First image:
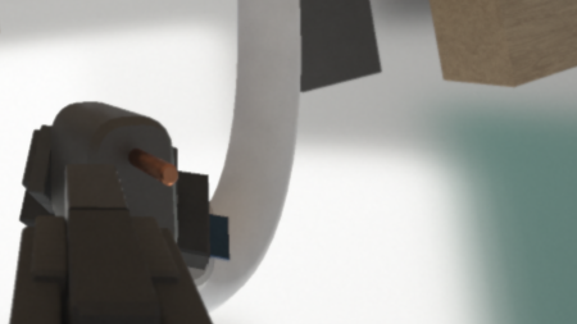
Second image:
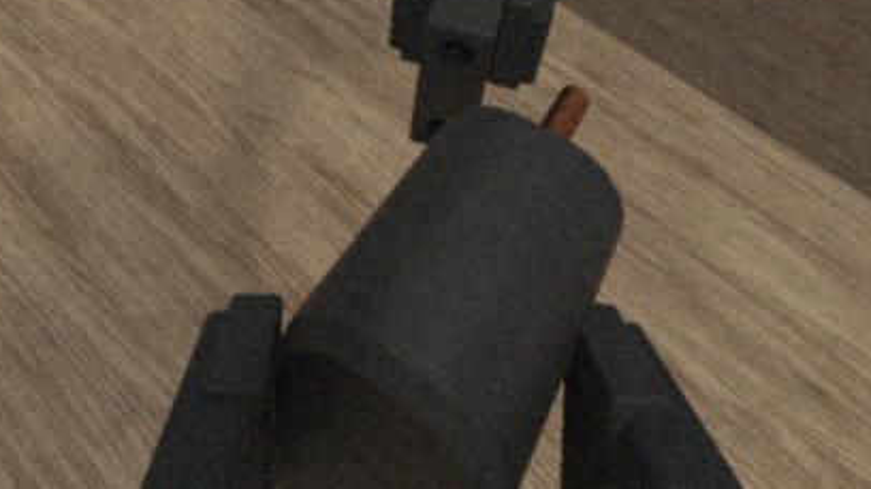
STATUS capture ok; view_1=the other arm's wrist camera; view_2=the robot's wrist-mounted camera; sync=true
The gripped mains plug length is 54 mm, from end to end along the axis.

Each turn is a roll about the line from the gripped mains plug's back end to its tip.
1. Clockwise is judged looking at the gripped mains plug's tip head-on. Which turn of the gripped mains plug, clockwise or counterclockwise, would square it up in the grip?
Clockwise
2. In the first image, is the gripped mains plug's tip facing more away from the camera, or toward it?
Toward
